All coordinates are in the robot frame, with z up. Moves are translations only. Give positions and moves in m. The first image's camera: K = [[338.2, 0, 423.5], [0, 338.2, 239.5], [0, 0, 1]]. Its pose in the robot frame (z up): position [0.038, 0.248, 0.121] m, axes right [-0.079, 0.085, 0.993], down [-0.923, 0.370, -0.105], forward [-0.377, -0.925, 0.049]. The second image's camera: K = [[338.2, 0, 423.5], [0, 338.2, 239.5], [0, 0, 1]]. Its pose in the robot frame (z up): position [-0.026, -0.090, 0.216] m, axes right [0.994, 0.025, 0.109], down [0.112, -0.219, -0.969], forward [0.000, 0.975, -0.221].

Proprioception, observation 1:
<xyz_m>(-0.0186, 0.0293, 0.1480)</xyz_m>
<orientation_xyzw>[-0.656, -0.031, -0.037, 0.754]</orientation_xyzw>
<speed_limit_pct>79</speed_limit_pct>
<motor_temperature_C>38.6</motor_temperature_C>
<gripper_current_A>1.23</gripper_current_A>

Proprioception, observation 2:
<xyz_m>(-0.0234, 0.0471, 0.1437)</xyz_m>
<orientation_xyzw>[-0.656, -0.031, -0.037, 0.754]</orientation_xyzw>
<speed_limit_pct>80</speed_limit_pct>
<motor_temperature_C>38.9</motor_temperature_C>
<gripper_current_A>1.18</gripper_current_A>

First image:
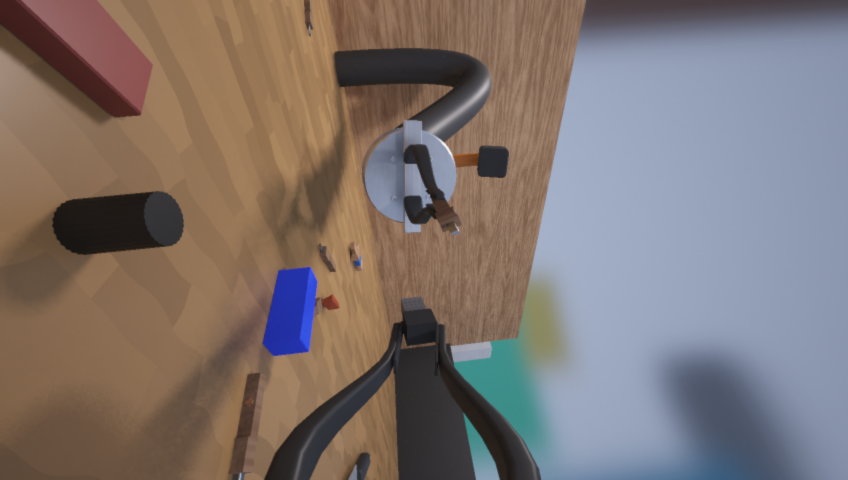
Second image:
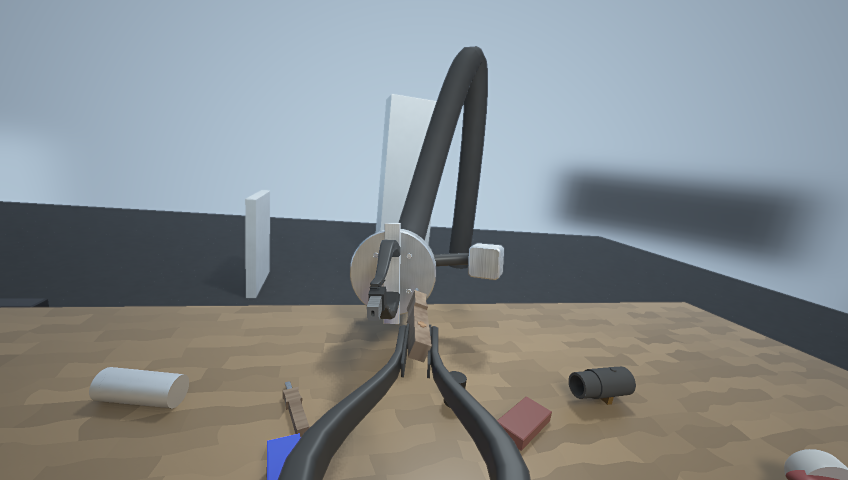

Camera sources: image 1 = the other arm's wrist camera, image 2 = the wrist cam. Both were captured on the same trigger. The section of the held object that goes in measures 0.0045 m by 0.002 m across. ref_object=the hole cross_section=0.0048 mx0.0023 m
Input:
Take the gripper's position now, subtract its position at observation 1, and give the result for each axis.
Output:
(-0.0048, 0.0178, -0.0043)
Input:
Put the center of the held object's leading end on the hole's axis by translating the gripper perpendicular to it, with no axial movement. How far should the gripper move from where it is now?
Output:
(-0.0256, 0.0042, -0.0294)
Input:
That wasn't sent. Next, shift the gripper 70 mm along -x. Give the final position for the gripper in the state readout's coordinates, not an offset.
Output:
(-0.0934, 0.0471, 0.1437)
